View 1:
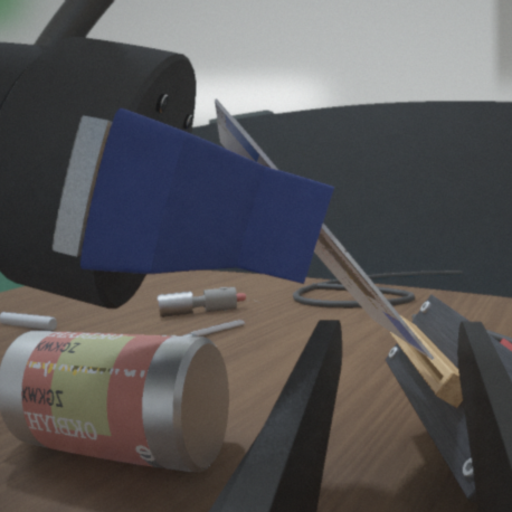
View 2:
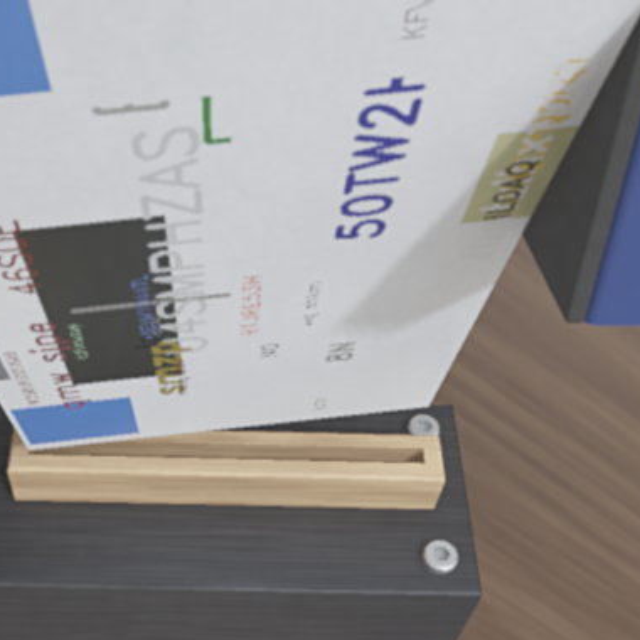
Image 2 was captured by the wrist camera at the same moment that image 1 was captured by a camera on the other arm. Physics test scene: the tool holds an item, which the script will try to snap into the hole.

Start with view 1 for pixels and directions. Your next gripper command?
Tilt the item's tail end 16° down in the image and 4° farther from the camera, pivoting on its leading end. Twist it 7° clockwise, as seen from its tail end. Then slide it straight in.
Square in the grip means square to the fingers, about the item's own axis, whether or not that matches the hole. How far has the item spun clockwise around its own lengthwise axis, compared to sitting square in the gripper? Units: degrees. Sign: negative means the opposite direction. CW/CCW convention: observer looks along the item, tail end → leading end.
-7
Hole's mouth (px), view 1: (414, 347)
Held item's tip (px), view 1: (398, 336)
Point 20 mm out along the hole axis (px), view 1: (364, 316)
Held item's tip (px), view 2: (229, 425)
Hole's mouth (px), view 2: (227, 451)
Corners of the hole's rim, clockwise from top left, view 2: (29, 439), (423, 448), (425, 463), (27, 454)
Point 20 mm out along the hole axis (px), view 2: (233, 358)
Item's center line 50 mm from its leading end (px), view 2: (230, 221)
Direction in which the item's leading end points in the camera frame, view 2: [0.01, 0.29, 0.96]
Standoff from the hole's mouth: 6.8 mm
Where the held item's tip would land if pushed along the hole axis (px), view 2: (227, 454)
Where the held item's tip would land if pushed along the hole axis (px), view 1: (415, 346)
